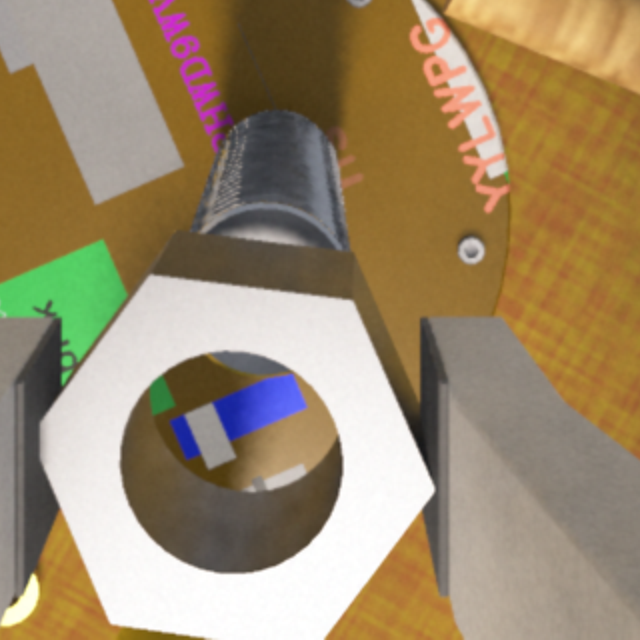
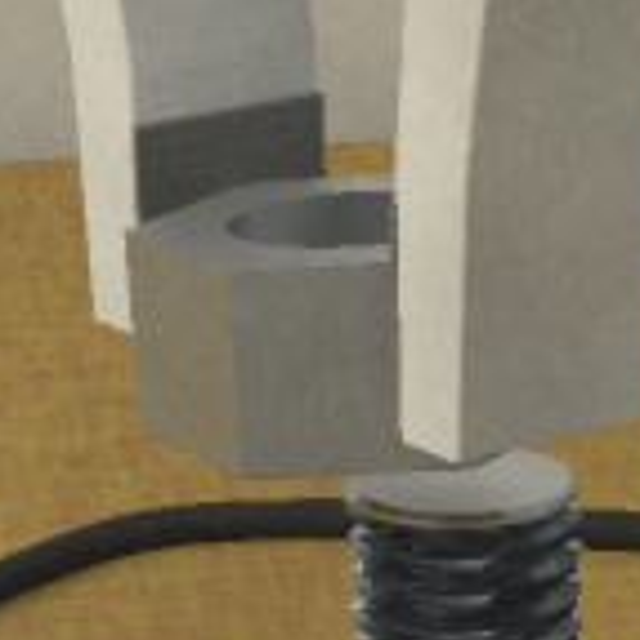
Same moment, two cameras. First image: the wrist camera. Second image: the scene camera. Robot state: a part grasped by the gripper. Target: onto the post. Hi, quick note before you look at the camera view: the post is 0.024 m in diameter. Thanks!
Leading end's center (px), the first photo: (247, 393)
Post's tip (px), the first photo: (265, 291)
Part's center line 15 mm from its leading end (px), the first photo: (236, 442)
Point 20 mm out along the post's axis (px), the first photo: (260, 342)
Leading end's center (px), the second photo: (364, 422)
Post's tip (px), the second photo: (463, 479)
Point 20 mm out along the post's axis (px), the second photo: (459, 285)
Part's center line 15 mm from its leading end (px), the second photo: (355, 273)
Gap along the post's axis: 7.6 mm
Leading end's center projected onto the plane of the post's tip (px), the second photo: (366, 495)
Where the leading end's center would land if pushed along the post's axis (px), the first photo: (250, 371)
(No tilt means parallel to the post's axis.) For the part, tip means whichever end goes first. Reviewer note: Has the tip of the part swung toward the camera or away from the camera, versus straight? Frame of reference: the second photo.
The tip has swung 2° toward the camera.
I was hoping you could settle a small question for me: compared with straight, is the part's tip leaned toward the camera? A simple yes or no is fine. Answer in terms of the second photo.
Yes
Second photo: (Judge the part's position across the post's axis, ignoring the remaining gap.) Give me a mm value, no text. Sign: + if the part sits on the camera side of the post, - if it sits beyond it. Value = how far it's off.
4.4
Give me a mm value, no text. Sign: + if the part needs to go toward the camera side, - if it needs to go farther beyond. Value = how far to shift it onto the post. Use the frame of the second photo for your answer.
-4.4
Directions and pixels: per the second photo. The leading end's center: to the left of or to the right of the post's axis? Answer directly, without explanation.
Left
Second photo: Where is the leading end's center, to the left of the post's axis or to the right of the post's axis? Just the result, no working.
Left
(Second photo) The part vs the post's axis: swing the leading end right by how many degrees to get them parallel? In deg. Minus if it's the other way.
-2
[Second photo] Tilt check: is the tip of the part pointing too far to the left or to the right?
right
